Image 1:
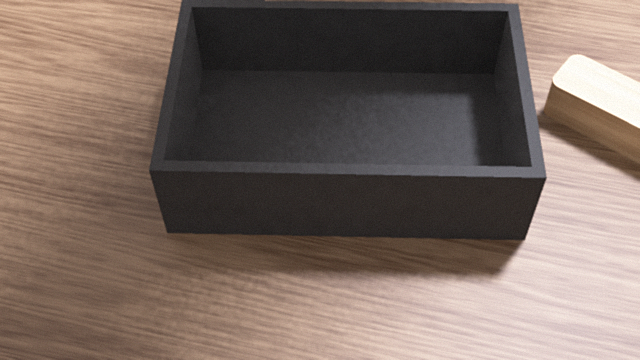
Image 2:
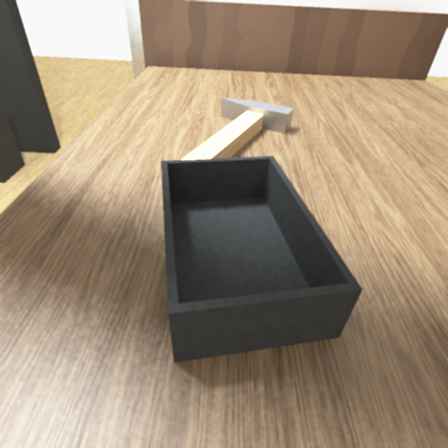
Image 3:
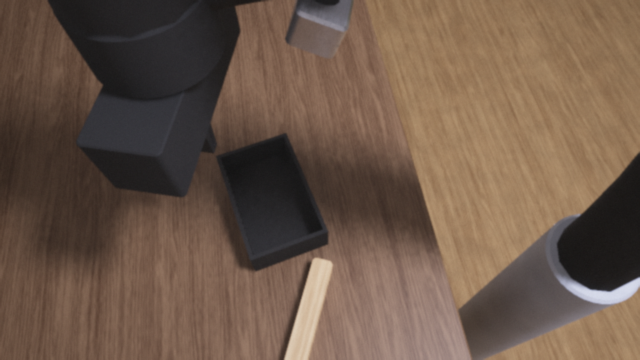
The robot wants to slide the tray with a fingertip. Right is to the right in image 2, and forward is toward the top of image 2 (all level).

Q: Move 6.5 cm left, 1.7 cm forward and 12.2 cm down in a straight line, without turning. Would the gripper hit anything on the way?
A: No
